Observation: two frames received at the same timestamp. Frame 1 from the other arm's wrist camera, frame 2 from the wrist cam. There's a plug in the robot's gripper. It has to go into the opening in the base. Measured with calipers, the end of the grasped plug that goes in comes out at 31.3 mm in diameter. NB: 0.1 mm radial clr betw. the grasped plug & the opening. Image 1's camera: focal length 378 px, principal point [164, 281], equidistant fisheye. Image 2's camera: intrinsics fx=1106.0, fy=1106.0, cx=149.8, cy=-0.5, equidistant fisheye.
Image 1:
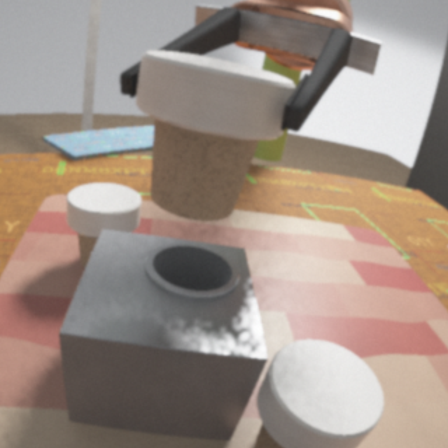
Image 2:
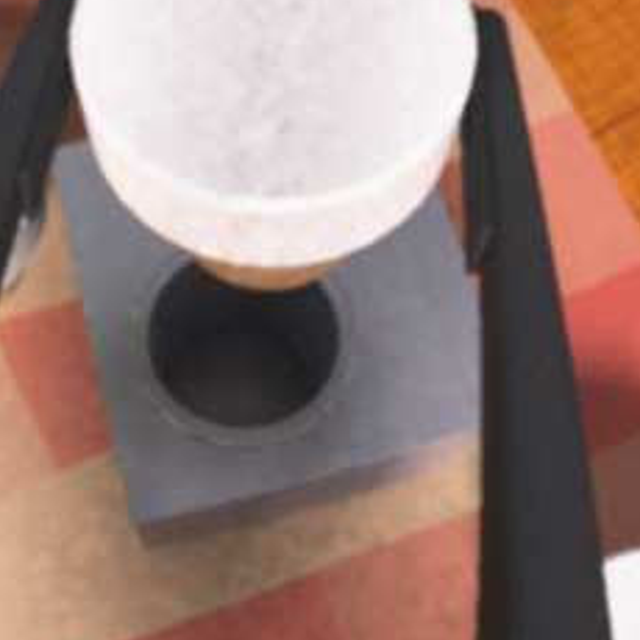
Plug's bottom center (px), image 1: [192, 199]
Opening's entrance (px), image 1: [192, 266]
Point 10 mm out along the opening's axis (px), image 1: [197, 244]
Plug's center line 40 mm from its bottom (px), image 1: [217, 78]
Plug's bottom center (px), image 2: [269, 198]
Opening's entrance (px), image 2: [243, 335]
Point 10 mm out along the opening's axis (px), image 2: [246, 317]
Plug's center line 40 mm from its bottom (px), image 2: [273, 44]
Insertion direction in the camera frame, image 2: [0.04, 0.55, 0.83]
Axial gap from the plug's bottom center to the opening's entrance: 32 mm
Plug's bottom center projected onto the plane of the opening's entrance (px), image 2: [257, 273]
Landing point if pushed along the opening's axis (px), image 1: [179, 279]
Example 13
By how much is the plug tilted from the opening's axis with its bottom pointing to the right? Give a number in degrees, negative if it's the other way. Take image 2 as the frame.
2.9
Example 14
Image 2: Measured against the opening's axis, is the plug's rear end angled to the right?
No
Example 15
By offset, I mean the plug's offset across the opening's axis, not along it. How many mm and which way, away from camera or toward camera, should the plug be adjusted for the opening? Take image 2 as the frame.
11 mm toward the camera.
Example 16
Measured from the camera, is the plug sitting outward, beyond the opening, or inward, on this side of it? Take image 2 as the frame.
Outward
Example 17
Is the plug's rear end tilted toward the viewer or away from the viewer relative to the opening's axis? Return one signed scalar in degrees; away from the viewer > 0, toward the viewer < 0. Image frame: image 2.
1.4
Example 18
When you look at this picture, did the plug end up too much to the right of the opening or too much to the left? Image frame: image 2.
right
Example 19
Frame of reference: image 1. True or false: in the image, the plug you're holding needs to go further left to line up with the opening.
False
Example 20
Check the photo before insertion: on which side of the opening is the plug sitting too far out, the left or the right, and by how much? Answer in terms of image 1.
The left, 4 mm
